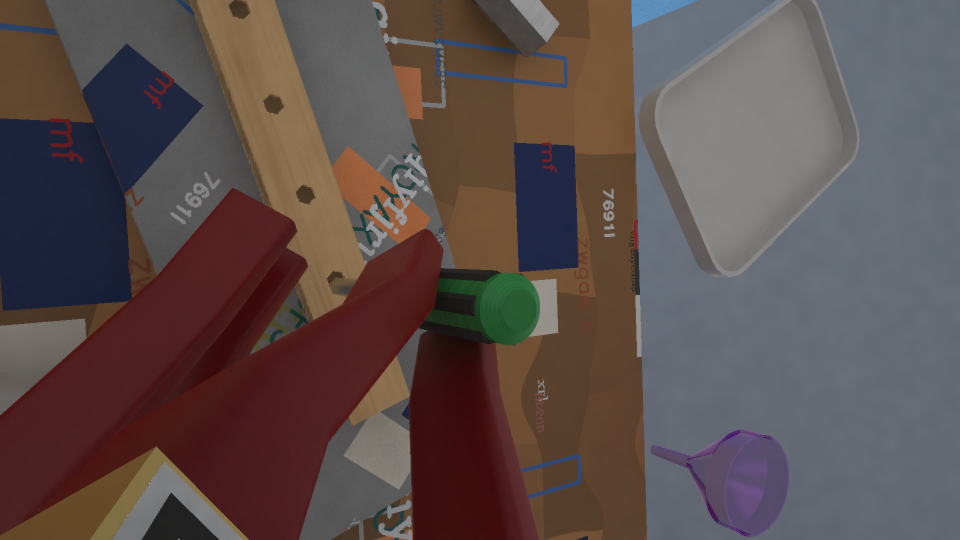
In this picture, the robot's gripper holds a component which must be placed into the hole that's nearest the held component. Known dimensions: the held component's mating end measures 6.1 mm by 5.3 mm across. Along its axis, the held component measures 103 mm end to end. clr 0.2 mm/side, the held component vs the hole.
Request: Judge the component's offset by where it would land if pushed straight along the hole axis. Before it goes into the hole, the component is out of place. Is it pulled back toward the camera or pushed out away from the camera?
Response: Pulled back
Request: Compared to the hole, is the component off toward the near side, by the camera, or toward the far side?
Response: Toward the near side, 3 mm.
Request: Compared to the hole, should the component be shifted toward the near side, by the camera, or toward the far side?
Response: Toward the far side, 3 mm.
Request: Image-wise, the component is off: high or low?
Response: Low
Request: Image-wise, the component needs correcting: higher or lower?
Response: Higher
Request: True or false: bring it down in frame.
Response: False
